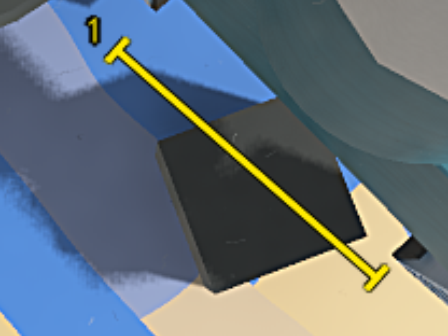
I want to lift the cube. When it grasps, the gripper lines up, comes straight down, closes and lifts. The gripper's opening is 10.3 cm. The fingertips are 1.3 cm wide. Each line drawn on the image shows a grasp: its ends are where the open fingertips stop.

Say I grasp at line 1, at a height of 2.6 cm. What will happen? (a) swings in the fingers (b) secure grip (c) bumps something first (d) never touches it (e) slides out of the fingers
b
